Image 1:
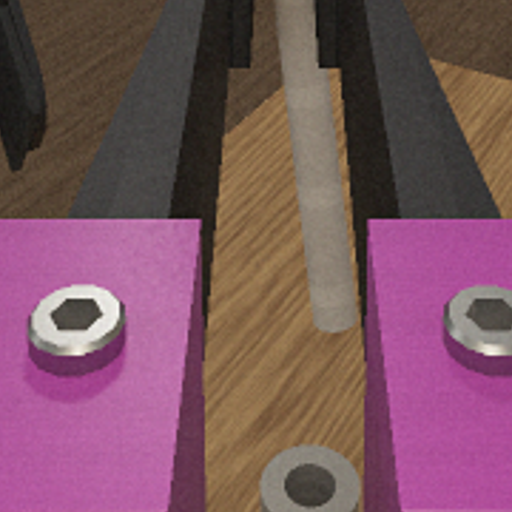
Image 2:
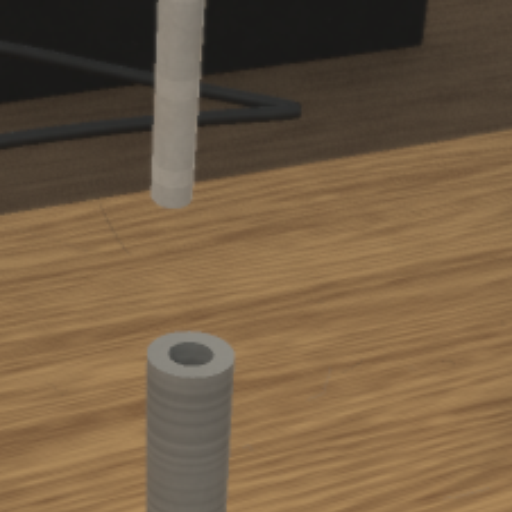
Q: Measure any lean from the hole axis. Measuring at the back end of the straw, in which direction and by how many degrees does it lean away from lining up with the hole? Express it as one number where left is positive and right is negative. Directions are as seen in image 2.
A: -1.6°
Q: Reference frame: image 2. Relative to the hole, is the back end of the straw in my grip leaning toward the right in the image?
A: Yes
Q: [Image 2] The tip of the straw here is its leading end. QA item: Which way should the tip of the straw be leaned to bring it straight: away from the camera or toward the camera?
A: The tip should be leaned 10.1° toward the camera.
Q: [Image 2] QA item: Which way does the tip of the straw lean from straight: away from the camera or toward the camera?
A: The tip leans 10.1° away from the camera.
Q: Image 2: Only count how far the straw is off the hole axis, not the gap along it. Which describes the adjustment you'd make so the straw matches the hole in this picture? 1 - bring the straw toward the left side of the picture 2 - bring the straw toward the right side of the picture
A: 2
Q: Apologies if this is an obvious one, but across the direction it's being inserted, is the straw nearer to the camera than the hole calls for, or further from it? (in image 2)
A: further
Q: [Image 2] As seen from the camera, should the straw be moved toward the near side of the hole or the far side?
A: near
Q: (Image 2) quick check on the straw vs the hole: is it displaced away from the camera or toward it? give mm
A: away from the camera, 0.7 mm
